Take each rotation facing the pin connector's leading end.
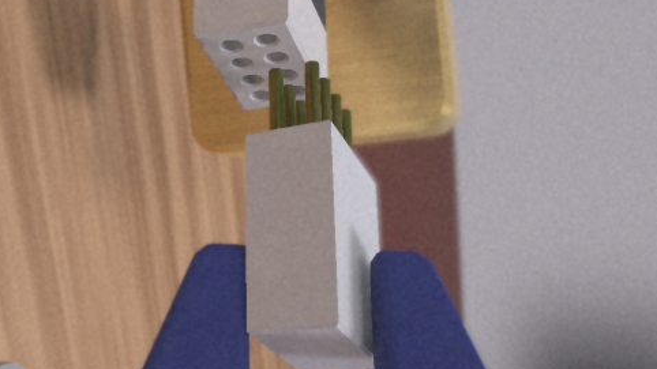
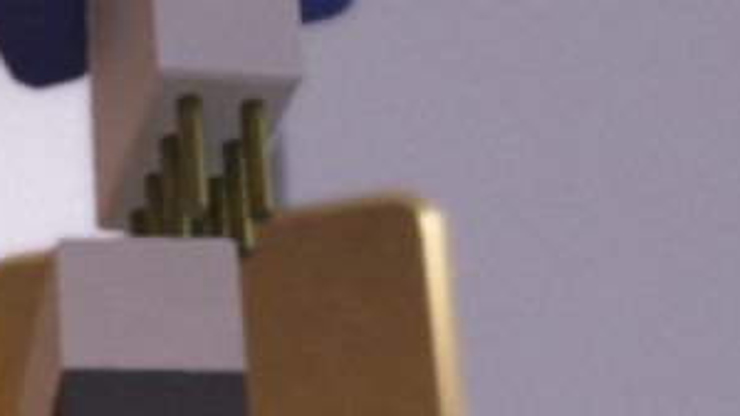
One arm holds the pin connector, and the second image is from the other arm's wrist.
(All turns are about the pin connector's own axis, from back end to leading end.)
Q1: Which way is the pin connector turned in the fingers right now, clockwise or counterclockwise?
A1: Clockwise
